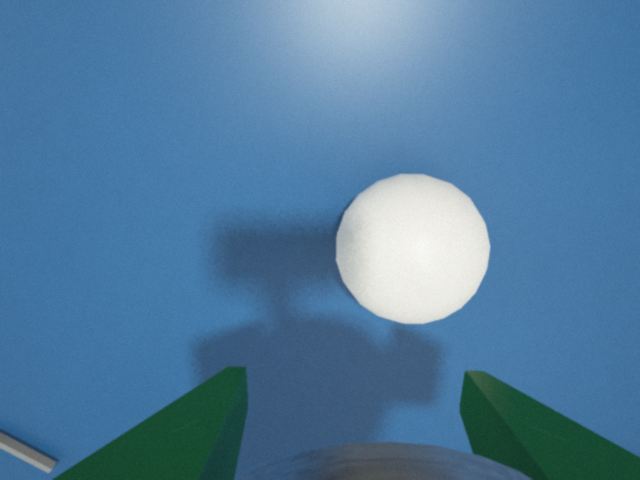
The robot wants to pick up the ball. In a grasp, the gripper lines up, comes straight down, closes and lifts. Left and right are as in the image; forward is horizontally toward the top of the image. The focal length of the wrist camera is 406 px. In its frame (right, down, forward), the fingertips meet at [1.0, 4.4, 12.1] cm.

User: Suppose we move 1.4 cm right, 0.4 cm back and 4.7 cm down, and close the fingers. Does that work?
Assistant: No.

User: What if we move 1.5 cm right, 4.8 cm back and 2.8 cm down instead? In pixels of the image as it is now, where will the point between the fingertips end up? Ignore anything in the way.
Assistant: [383, 440]

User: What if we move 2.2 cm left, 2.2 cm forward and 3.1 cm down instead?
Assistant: [286, 276]

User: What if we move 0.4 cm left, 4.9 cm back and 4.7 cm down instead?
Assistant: [336, 408]
